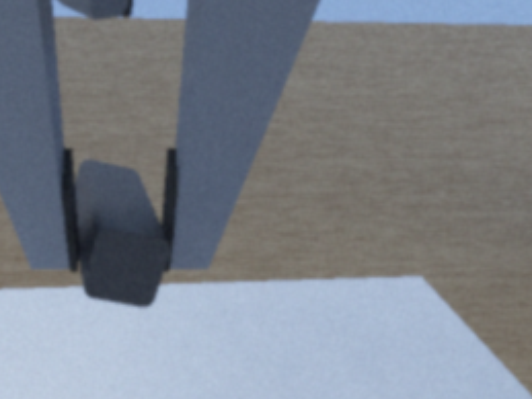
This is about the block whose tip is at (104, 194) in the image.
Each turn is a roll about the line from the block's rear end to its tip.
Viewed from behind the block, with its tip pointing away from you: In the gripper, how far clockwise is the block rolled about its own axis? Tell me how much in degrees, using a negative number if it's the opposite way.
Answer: 15

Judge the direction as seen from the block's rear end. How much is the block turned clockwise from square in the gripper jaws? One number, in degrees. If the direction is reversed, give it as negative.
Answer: 15

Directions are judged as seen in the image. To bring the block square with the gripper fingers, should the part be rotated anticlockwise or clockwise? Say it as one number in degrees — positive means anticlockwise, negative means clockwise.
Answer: 15
